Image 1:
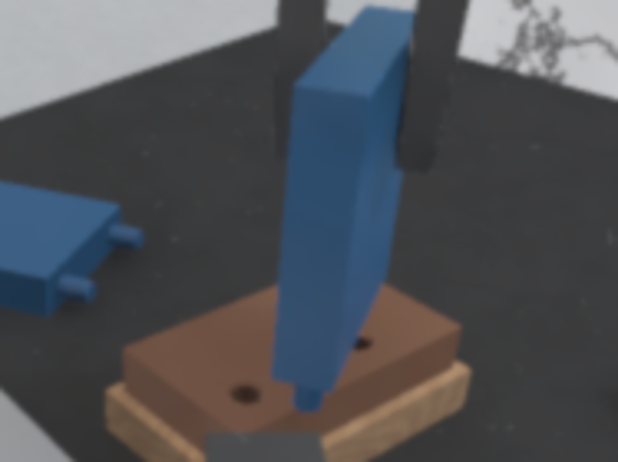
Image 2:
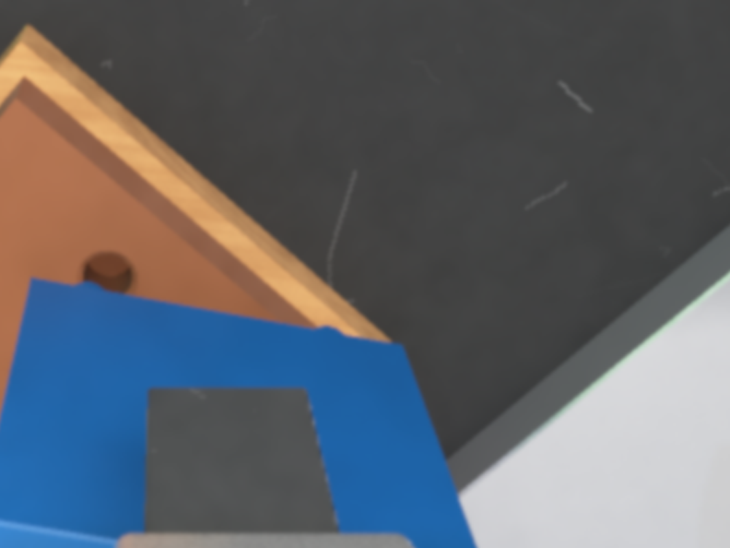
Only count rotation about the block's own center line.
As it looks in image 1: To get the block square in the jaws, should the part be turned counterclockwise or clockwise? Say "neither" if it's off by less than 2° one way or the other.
counterclockwise
